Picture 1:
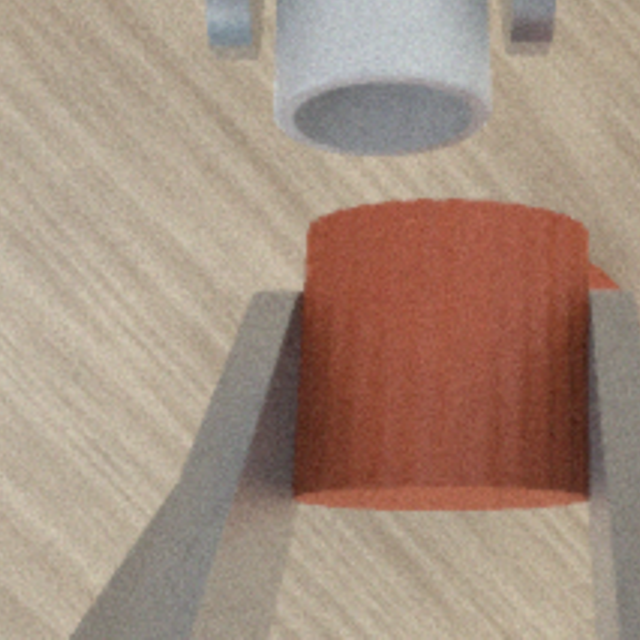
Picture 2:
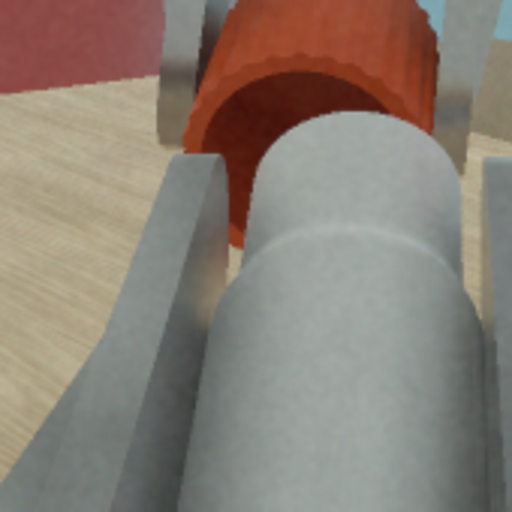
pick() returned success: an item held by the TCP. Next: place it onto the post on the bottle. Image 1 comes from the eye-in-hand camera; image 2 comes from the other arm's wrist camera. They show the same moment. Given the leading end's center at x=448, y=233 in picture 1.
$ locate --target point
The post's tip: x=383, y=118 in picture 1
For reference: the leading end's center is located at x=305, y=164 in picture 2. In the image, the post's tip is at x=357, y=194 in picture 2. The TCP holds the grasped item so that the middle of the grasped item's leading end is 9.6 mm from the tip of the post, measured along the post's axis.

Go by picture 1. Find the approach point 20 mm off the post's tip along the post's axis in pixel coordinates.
x=384, y=339

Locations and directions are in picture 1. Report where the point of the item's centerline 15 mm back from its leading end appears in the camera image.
x=444, y=405

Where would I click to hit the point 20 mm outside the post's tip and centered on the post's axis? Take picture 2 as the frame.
x=366, y=72

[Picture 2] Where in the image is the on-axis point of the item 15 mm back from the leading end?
x=322, y=90

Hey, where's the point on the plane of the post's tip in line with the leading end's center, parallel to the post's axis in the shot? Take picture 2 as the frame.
x=297, y=227

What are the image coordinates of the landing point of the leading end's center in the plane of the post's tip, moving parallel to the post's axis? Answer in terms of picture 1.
x=446, y=133

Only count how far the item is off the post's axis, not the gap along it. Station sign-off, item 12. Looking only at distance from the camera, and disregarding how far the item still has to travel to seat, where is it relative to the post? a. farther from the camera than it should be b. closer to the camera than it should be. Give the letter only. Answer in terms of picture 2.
a

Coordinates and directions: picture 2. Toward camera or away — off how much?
4 mm away from the camera.

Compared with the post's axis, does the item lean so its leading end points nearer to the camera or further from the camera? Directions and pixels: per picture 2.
nearer

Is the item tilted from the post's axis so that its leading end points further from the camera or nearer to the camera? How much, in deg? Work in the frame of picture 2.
nearer, 5 deg

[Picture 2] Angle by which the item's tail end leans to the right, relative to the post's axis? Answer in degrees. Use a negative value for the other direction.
3

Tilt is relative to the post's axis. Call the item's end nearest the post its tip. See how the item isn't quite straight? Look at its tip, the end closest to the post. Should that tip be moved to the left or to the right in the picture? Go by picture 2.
Right

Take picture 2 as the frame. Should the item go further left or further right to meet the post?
right

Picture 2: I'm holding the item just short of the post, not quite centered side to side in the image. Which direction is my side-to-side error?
Leftward.

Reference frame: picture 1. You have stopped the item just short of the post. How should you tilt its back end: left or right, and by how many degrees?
Right, 3°

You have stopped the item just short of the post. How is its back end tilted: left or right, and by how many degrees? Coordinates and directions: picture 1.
Left, 3°
